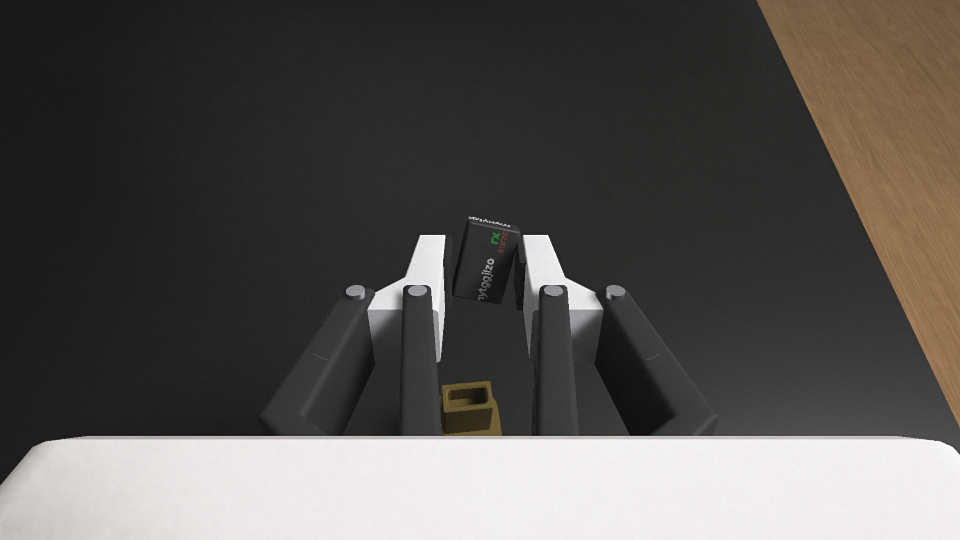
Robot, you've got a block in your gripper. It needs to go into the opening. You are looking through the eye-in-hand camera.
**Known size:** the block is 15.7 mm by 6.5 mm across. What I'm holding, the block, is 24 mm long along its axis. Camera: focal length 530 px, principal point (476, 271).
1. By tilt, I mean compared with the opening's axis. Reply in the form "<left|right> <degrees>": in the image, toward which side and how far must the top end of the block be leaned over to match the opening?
left 10
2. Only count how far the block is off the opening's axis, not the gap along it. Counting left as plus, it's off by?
-1.3 mm
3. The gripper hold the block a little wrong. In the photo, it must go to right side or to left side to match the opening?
Left side
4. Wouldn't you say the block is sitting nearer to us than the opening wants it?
Yes
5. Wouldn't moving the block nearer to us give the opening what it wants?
No
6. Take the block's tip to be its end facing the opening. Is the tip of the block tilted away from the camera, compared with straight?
No
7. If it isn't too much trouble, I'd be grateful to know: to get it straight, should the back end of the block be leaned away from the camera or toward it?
Toward
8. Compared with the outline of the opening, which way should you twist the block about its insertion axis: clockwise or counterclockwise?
Twist it counterclockwise.
